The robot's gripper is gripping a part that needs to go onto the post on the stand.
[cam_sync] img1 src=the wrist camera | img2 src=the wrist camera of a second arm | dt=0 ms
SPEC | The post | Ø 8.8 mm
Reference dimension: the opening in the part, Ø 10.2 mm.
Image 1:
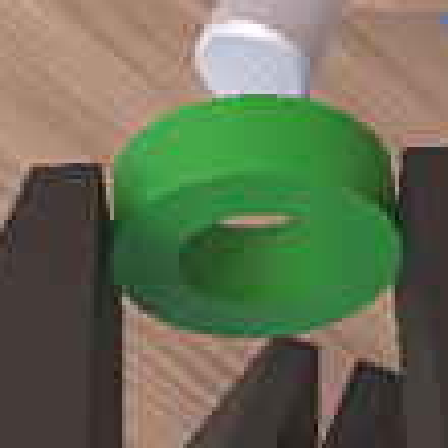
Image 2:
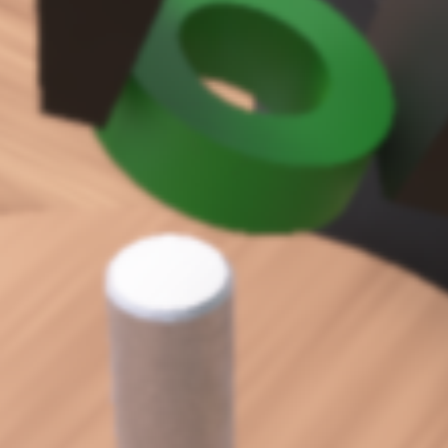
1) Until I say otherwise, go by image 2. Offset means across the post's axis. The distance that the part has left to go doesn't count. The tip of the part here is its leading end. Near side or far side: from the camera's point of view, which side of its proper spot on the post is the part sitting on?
Far side
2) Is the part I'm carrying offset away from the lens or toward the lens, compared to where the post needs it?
It's offset away from the lens.
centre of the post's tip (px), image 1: (250, 75)
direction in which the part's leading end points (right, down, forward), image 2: [-0.37, 0.58, 0.73]
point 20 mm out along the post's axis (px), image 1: (151, 283)
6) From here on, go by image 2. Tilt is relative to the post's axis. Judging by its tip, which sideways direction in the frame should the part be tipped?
Right
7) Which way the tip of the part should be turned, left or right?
It should be turned to the right.
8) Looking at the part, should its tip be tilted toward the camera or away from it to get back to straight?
toward
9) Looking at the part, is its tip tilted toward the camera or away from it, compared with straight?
away
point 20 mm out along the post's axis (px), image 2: (160, 11)
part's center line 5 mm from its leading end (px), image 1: (255, 243)
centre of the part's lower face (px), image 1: (252, 181)
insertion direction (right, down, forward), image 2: [-0.02, 0.68, 0.74]
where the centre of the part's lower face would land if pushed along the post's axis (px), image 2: (221, 262)
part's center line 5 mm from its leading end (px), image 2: (247, 75)
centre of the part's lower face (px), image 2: (220, 134)
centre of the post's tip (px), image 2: (169, 272)
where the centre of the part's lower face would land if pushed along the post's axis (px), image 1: (298, 77)
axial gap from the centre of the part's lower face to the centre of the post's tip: 10.4 mm
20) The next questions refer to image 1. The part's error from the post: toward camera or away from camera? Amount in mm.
Toward camera, 1.9 mm.
